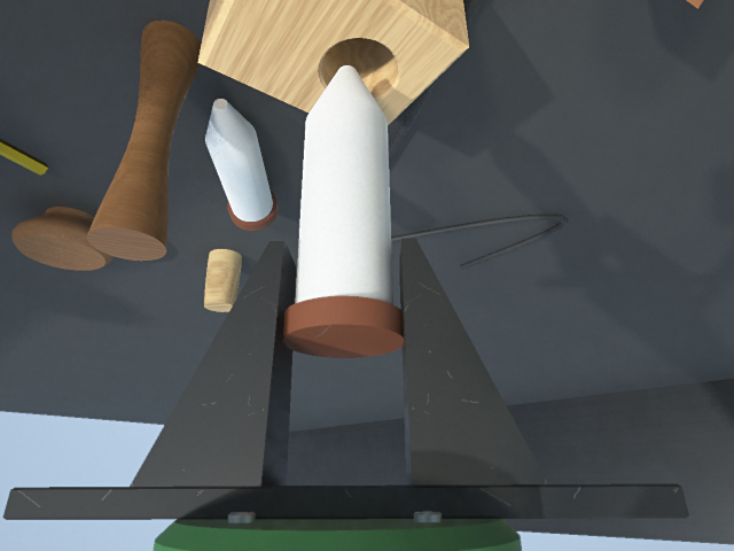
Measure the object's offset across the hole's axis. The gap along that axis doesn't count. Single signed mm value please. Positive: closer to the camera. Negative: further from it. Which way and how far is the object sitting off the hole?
2.9
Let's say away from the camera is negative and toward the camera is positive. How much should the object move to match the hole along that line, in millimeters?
-2.9 mm
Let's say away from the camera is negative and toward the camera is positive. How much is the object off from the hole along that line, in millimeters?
+2.9 mm
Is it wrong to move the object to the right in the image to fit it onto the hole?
No
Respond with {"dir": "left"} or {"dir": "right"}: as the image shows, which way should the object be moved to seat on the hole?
{"dir": "right"}
